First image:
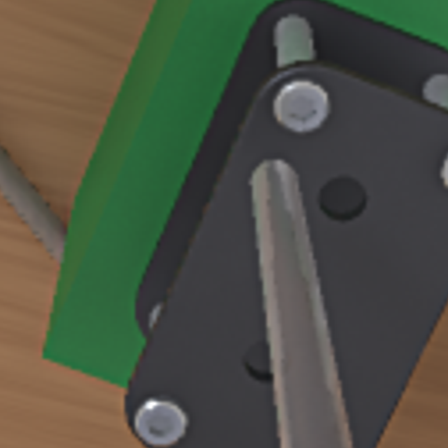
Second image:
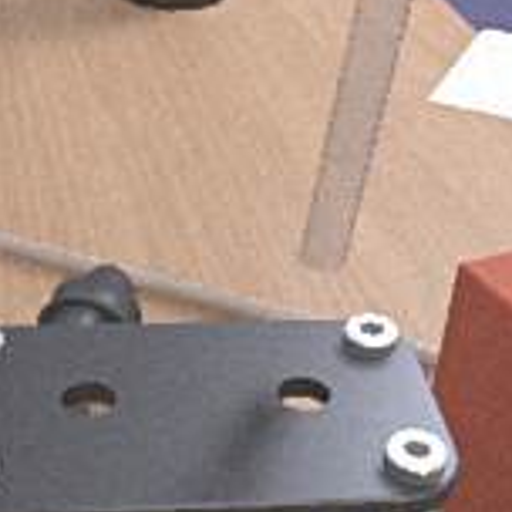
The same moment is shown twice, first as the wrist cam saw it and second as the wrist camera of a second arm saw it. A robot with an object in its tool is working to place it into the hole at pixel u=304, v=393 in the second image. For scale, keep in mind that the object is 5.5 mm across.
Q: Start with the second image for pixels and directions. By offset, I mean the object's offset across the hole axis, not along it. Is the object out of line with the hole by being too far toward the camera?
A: No

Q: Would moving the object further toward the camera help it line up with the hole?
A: Yes

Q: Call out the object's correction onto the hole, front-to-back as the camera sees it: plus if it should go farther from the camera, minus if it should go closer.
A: -11.3 mm

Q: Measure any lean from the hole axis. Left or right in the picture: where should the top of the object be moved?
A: Left

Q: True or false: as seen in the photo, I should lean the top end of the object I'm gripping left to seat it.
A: True

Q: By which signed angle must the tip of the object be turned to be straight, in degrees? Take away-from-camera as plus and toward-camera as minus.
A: +3°
